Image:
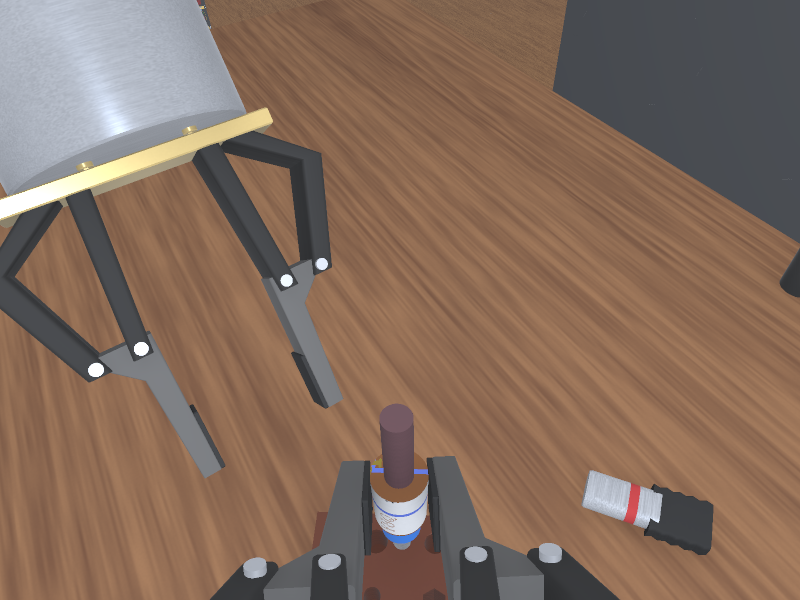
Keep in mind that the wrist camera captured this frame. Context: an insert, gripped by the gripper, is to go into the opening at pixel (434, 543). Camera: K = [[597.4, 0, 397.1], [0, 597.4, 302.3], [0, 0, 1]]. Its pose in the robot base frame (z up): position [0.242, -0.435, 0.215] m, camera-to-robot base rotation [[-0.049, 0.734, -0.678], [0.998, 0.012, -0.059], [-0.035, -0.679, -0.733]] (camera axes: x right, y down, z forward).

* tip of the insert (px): [402, 541]
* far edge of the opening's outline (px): [434, 533]
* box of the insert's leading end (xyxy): [393, 532, 410, 549]
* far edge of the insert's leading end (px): [402, 532]
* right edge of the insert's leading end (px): [411, 541]
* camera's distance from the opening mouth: 21.5 cm
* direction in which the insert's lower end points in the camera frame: [0.02, 0.70, 0.71]
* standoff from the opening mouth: 2.9 mm
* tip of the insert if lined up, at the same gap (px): [434, 540]
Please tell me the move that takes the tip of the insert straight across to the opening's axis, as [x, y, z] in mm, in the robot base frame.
[-0.7, 10.7, 0.0]
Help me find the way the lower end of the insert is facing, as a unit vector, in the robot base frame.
[0.03, -0.01, -1.00]
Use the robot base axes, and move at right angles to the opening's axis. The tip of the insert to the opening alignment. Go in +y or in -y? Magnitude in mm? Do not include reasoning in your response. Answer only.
+y, 10.7 mm
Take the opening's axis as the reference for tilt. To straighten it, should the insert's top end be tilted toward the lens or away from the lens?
Toward the lens, 2 degrees.
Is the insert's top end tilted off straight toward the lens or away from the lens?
Away from the lens, 2 degrees.
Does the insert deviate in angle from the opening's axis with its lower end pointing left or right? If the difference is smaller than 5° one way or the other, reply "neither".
neither
